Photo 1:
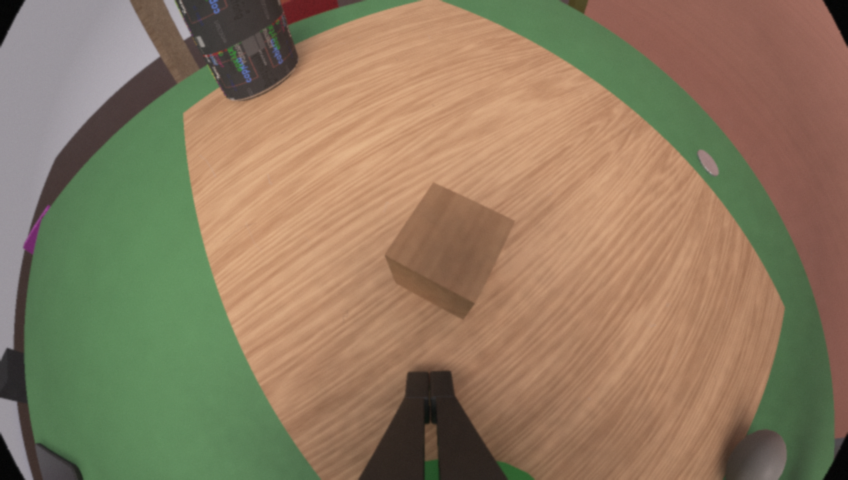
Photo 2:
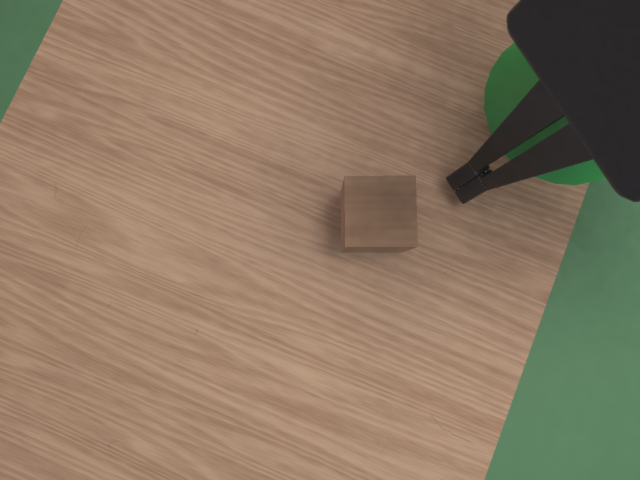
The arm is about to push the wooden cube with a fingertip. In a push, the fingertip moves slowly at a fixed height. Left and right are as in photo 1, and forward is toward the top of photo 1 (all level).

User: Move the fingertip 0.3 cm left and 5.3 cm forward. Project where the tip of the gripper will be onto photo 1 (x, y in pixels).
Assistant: (421, 243)

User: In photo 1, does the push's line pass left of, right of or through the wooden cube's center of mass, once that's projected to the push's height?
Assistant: Left of it

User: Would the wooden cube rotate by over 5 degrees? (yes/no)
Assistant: yes

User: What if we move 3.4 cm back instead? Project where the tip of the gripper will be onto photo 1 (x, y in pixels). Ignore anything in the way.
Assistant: (429, 473)

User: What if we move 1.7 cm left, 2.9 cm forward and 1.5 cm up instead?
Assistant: (375, 293)
